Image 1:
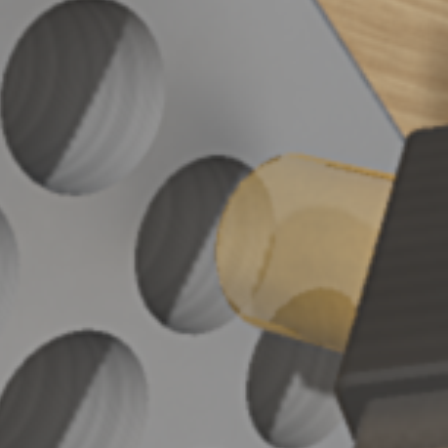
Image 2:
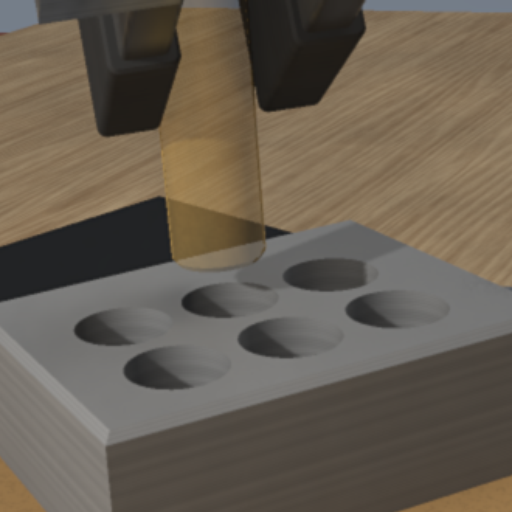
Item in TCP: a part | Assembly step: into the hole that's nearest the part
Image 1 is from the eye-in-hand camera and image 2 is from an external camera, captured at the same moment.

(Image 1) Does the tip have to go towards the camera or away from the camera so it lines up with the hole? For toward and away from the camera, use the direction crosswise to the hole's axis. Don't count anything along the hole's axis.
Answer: towards
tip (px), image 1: (277, 240)
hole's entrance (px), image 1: (207, 245)
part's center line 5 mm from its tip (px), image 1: (320, 251)
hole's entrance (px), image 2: (229, 299)
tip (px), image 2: (219, 257)
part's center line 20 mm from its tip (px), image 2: (208, 135)
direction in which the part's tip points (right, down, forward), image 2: [0.13, 0.91, 0.41]
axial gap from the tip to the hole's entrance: 7 mm
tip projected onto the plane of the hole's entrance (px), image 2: (221, 295)
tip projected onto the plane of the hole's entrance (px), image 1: (220, 223)
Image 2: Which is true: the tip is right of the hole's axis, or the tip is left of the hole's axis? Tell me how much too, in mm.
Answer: 1 mm left
